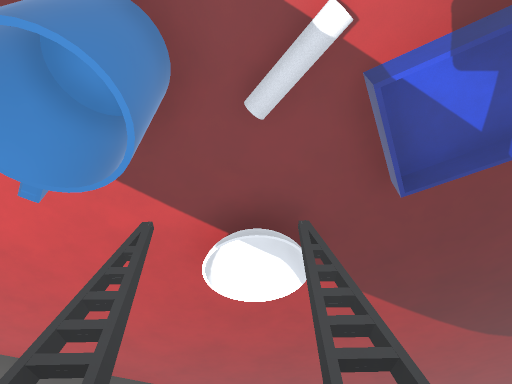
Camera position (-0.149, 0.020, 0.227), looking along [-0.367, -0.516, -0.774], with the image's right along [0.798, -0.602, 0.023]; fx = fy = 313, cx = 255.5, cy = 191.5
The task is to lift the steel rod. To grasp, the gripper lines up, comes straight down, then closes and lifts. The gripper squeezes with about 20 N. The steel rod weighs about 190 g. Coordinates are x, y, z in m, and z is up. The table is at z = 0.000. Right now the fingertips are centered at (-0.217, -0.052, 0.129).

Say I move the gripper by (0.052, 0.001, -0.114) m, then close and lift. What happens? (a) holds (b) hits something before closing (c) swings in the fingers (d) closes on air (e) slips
e

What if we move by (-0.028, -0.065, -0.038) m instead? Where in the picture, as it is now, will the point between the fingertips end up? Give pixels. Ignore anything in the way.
(260, 255)

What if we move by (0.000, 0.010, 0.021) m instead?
(205, 250)

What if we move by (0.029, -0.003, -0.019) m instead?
(280, 171)

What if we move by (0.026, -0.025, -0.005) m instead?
(302, 220)
